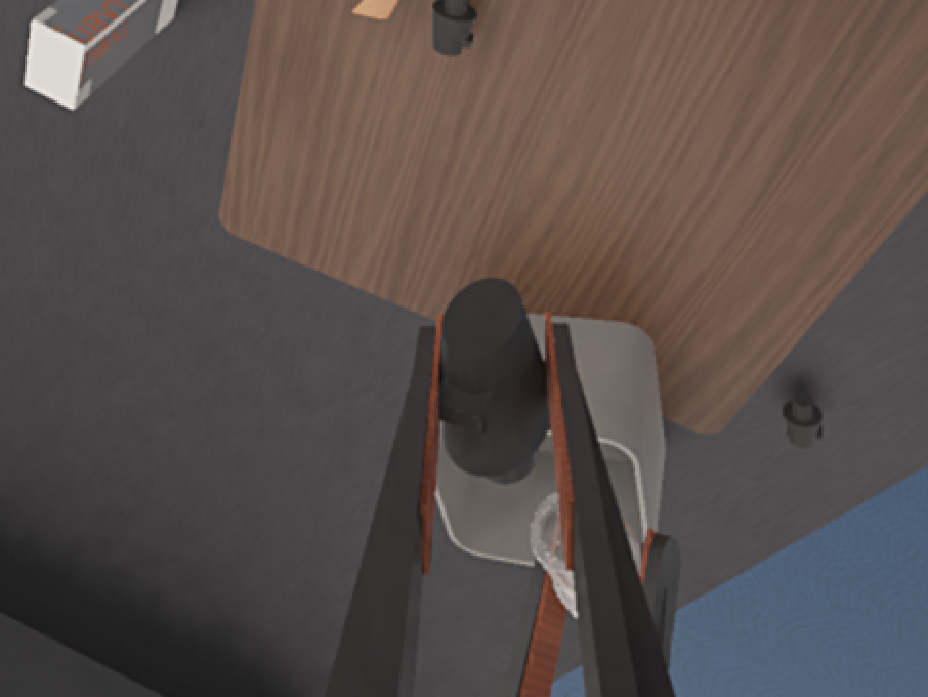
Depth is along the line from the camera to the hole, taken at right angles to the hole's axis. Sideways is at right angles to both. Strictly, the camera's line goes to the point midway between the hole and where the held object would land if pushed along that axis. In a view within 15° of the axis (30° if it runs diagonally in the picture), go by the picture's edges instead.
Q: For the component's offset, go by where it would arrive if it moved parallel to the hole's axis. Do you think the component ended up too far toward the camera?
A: No
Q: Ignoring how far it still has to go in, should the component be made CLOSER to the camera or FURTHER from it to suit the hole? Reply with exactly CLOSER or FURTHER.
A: CLOSER
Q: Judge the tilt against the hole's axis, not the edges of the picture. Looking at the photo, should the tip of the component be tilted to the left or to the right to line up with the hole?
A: To the right.
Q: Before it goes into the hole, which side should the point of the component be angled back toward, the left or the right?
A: It should be angled back toward the right.
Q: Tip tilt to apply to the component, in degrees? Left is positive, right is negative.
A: -15°
